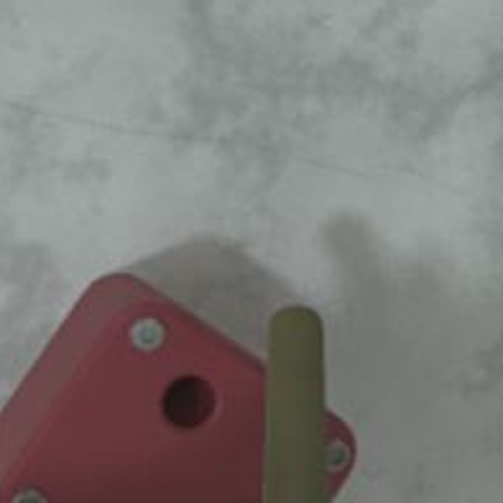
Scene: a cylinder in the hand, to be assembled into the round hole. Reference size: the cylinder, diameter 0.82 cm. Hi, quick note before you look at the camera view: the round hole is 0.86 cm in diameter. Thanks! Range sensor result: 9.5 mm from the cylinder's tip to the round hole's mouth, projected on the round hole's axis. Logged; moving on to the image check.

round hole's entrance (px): (190, 403)
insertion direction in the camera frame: [-0.30, -0.15, 0.94]
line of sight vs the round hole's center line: 19°
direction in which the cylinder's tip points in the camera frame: [0.00, -0.59, 0.80]
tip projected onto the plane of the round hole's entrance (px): (277, 312)

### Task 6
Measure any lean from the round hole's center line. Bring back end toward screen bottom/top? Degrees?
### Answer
Toward screen top, 28°

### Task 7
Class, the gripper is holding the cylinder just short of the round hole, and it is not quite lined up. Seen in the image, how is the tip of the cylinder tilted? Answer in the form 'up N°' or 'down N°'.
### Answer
up 28°

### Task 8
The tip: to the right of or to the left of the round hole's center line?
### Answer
right

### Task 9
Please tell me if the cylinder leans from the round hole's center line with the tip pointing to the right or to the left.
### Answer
right

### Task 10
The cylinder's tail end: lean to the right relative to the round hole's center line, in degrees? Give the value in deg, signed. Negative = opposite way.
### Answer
-16

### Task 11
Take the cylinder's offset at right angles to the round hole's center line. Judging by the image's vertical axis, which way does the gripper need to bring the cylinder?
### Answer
Down

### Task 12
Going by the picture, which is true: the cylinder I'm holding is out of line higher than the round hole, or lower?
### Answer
higher
